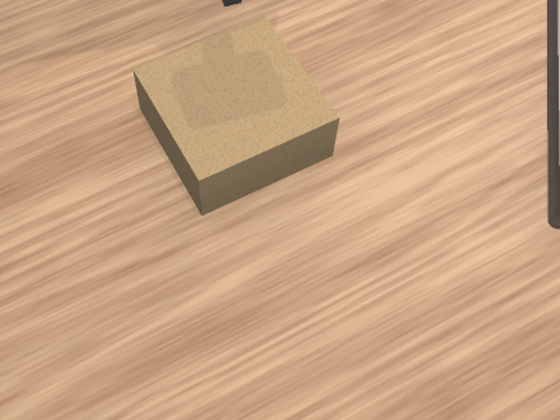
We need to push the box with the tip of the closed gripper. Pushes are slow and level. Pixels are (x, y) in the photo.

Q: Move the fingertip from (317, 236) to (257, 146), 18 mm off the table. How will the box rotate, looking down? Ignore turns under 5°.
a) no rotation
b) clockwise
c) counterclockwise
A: a
